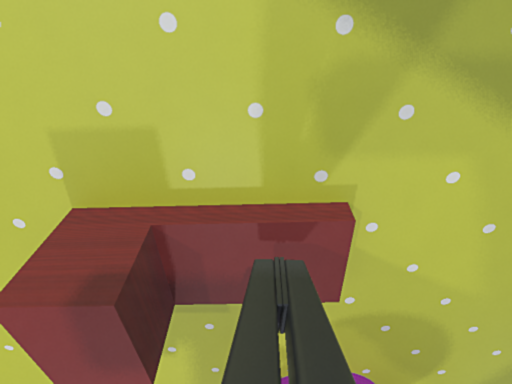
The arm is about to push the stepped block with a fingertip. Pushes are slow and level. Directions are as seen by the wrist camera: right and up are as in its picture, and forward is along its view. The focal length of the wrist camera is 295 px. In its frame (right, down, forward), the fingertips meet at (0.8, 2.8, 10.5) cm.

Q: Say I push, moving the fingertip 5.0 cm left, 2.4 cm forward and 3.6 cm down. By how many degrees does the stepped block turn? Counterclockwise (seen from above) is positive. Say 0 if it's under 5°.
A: -16

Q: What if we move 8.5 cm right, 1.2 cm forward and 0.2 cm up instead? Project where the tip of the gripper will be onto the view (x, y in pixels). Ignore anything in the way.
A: (489, 258)

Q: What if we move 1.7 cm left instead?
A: (229, 272)

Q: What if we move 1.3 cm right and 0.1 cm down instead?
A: (312, 272)
